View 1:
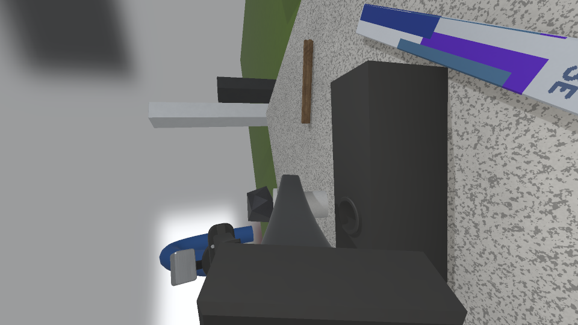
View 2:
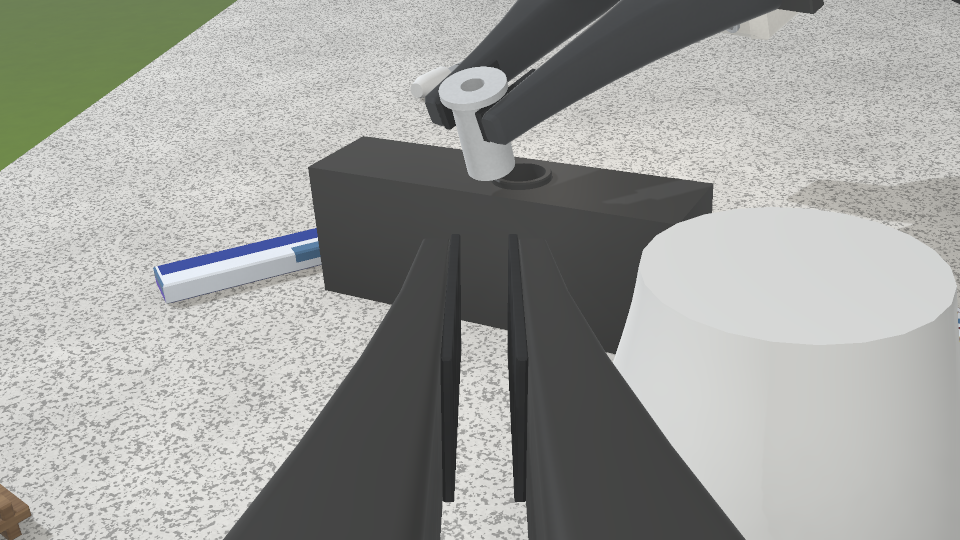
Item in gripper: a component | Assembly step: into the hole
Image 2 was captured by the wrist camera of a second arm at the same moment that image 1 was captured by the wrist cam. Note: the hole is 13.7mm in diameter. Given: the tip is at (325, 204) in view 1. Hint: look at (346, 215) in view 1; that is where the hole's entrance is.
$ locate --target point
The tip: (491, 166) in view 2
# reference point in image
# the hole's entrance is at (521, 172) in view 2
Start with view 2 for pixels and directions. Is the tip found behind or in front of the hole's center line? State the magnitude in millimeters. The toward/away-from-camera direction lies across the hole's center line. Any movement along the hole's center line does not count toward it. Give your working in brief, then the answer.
View 2: tip at (491, 166), hole at (521, 172)
View 1: tip at (325, 204), hole at (346, 215)
Let g be the gap along the axis, d the offset away from view 2's camera, and s the offset to the right in view 2
s ≈ -8.1 mm
In view 2 it looks 1.9 mm out along the axis: 0.93 g + 0.36 d + 0.01 s = 1.9
In view 1 it looks 8.8 mm out along the axis: 0.86 g - 0.5 d - 0.07 s = 8.8
Solving: g = 5.1 mm, d = -7.7 mm
Answer: 7.7 mm in front
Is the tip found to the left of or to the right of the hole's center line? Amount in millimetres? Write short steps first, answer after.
Tip at (491, 166), hole at (521, 172)
Gap along the axis ≈ 5.1 mm
Pushed straight in, it lands at (492, 184)
Its miss has a component of 29.5 px to the left
Scale that way ≈ 3.65 px/mm
Offset = 29.5 / 3.65 = 8.1 mm
Answer: 8.1 mm left
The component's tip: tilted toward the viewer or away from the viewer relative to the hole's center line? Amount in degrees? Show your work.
If it were straight, the component would be seen about 69° from end-on
It's seen about 56° from end-on
Its rear end leans 69 - 56 = 13° toward the viewer, so its tip points away from the viewer
Answer: 13° away
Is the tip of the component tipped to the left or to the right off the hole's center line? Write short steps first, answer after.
Tip at (491, 166)
20 mm back along its center line: (476, 103)
If it were straight, that would be at (487, 94)
The difference has a component of 10.8 px to the left
At about 3.88 px/mm, that's 10.8 / 3.88 = 2.8 mm
Its rear end leans asin(2.8 / 20) = 8° that way, so its tip points to the right
Answer: right
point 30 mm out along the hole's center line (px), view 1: (283, 225)
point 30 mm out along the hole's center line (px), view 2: (516, 65)
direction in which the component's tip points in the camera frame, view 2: [0.19, 0.75, 0.63]
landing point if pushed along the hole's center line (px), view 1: (334, 202)
